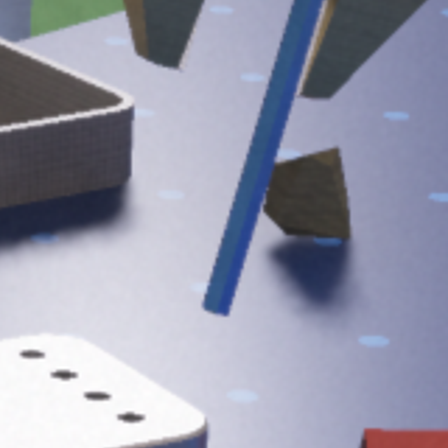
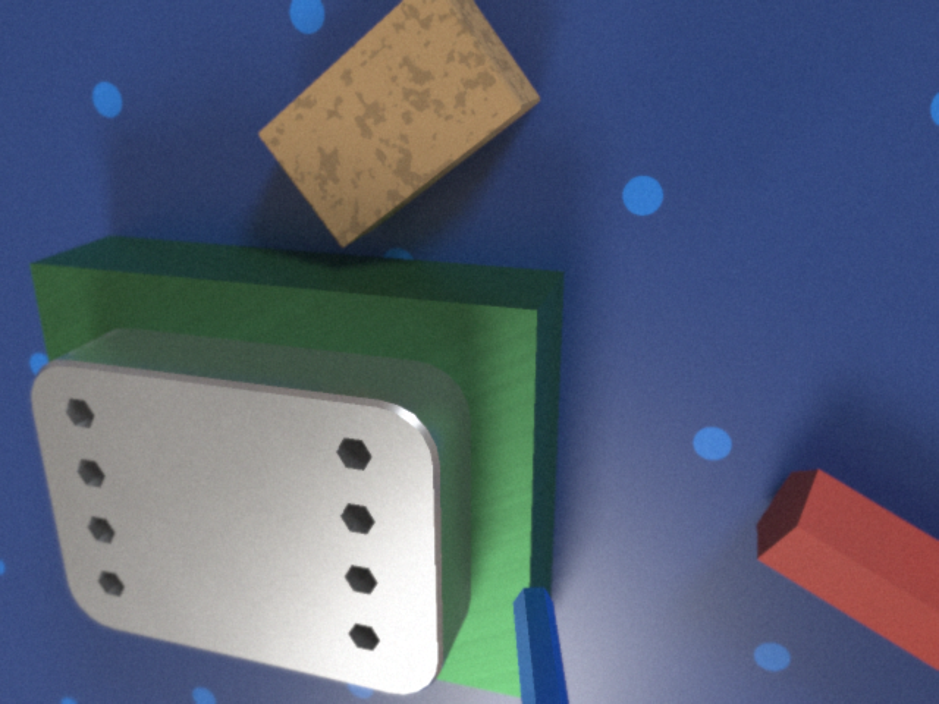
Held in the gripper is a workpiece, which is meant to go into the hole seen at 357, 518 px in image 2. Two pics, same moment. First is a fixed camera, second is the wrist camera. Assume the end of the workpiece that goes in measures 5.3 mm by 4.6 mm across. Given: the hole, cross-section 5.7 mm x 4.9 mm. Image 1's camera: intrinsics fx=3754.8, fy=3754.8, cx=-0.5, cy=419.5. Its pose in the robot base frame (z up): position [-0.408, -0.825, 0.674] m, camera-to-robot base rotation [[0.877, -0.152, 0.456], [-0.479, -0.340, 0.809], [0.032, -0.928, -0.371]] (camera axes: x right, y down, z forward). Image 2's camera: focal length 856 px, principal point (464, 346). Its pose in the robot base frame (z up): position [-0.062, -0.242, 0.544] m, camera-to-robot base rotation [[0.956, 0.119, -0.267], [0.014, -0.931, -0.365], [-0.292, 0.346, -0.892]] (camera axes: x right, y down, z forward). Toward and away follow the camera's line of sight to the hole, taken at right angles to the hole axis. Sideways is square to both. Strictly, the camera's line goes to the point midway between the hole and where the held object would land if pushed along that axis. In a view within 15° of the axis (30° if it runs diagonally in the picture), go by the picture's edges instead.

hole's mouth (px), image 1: (64, 374)
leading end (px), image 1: (214, 312)
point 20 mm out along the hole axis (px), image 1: (68, 263)
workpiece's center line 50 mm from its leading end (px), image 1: (298, 32)
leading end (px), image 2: (533, 601)
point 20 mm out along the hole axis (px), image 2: (293, 602)
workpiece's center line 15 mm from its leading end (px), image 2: (542, 682)
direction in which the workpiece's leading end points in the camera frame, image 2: [0.00, -0.34, 0.94]
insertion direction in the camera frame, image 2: [0.29, -0.35, 0.89]
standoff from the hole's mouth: 7.9 mm
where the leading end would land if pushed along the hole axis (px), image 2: (545, 566)
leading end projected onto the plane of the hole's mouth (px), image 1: (212, 354)
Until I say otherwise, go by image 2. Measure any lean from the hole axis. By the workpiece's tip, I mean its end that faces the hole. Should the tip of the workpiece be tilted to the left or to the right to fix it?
The tip should be tilted to the right.
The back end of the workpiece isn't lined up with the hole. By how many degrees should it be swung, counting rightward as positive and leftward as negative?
-15°
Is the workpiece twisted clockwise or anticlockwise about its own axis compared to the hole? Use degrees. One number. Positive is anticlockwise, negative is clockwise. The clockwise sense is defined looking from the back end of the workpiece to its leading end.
0
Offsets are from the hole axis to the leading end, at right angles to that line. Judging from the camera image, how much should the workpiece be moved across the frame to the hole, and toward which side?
26.7 mm toward the left
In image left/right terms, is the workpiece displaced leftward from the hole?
No
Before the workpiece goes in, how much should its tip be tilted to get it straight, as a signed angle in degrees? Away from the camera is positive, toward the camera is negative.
-9°
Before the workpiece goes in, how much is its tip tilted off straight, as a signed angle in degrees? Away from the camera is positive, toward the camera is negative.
+9°
